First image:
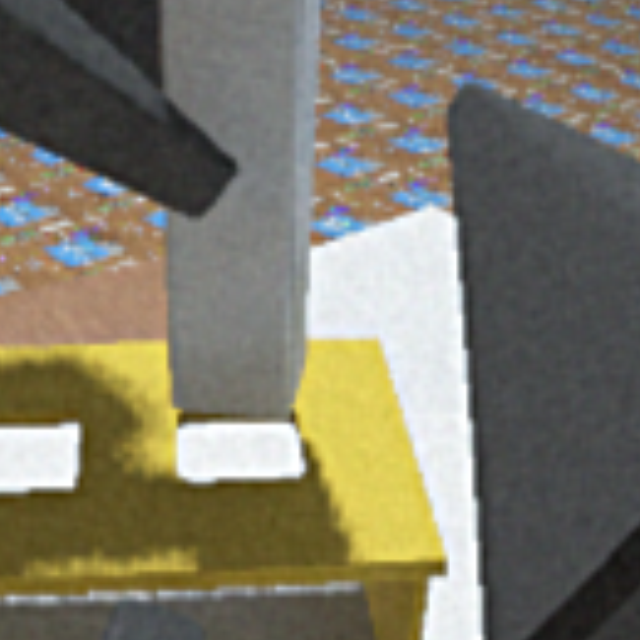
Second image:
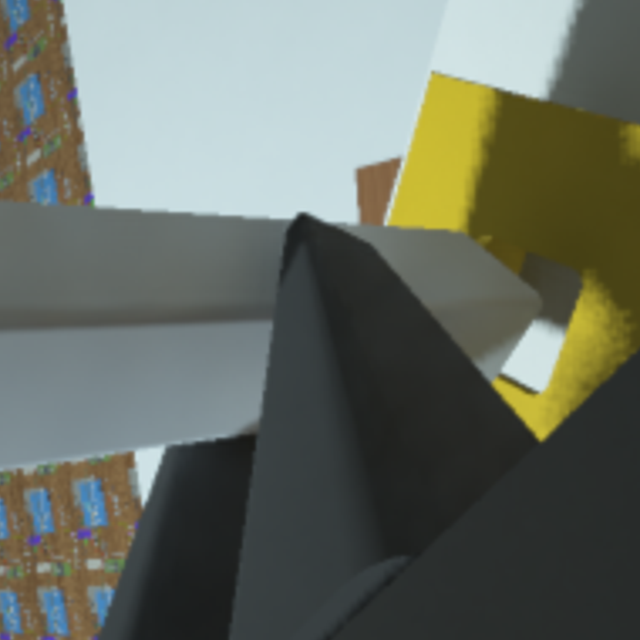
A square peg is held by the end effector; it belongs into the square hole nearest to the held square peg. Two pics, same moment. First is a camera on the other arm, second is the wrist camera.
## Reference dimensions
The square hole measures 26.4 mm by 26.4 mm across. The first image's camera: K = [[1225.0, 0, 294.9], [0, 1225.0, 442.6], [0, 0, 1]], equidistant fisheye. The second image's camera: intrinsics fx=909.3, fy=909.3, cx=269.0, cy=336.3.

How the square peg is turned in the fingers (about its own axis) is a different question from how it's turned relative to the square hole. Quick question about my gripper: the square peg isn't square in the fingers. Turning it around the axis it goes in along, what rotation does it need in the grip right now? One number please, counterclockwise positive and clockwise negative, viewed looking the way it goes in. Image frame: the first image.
-9°
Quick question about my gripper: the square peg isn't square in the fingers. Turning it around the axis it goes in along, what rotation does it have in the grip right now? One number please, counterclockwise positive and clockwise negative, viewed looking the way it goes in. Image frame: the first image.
9°
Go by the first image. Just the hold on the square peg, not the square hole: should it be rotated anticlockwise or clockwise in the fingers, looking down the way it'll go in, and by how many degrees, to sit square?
Clockwise, 9°
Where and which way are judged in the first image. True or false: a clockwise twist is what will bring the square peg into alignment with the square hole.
False
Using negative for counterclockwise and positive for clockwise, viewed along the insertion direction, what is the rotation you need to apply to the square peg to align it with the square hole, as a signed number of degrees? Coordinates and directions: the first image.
-15°
